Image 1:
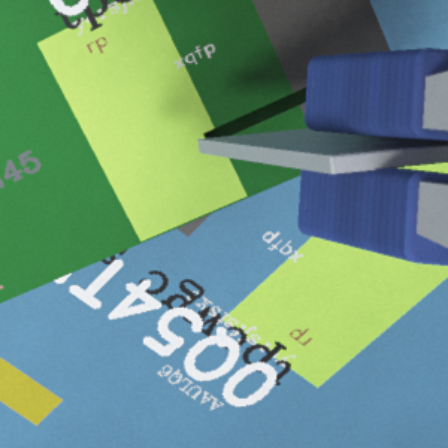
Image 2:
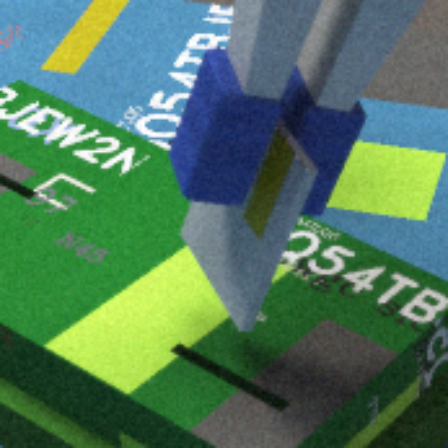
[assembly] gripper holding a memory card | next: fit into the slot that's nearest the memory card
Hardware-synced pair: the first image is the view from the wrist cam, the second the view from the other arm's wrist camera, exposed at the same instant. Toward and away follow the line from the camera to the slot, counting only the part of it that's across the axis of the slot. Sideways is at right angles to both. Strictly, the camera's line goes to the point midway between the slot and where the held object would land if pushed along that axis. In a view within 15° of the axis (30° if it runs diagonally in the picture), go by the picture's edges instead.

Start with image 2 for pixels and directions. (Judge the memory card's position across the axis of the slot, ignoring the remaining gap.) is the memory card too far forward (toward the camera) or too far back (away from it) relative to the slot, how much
too far back, 6 mm
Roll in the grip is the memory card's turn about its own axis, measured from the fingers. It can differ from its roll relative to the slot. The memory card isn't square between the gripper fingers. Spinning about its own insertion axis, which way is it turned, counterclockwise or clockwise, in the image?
counterclockwise
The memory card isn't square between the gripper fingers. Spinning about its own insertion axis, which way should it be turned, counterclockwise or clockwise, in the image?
clockwise
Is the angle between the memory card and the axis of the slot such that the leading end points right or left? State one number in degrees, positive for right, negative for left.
-20
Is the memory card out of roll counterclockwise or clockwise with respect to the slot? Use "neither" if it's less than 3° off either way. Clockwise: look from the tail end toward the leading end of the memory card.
Clockwise
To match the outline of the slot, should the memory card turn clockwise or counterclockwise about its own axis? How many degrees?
Counterclockwise, 24°
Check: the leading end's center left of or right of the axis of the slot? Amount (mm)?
Left, 1 mm
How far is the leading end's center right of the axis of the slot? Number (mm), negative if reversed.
-1
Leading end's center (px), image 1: x=276, y=138
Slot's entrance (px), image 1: x=276, y=108
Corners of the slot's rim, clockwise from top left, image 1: x=202, y=133, x=347, y=68, x=352, y=81, x=208, y=145
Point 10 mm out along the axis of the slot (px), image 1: x=304, y=130
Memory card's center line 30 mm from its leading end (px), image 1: x=422, y=153
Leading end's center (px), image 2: x=214, y=282
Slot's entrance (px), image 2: x=228, y=376
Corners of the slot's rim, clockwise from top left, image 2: x=169, y=350, x=179, y=342, x=290, y=403, x=281, y=412
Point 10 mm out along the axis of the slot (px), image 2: x=225, y=331
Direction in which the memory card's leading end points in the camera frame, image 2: [-0.38, 0.73, 0.57]
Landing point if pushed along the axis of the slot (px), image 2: x=219, y=351
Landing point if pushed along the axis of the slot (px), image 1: x=236, y=103
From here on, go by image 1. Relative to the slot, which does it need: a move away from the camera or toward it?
away
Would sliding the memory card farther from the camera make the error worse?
No
